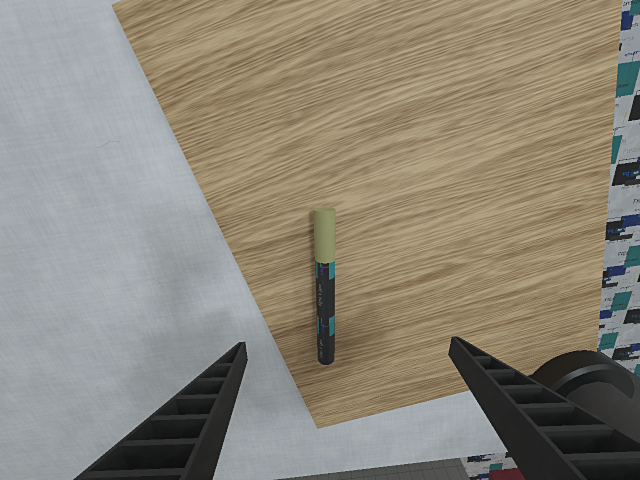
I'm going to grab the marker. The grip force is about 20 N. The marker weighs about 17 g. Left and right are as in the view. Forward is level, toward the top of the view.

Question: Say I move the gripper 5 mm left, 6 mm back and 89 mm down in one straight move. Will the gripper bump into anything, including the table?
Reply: Yes

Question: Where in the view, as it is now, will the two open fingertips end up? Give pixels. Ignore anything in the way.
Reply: (268, 279) and (387, 276)

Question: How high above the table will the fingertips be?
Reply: -5 mm
